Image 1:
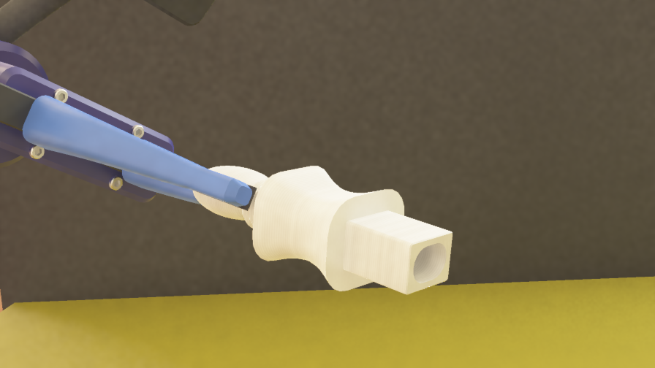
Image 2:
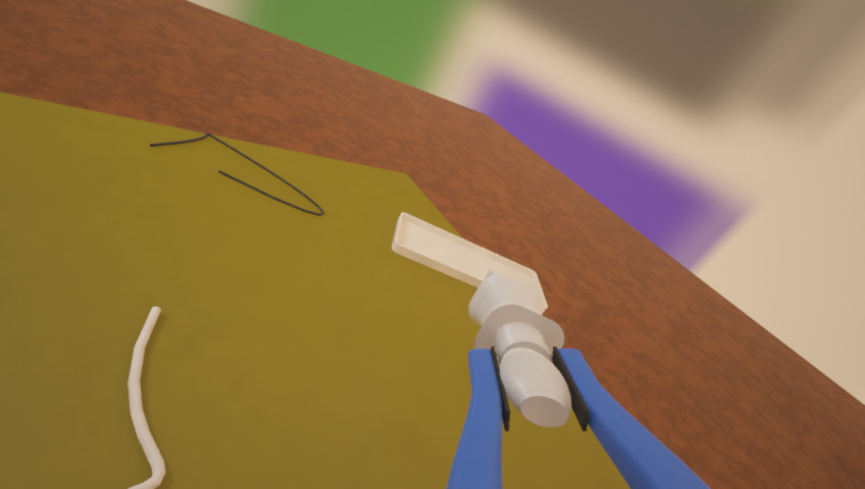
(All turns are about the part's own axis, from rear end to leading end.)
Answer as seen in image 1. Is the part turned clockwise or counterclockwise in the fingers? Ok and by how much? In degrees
26.8° counterclockwise
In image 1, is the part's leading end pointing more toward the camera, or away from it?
Toward
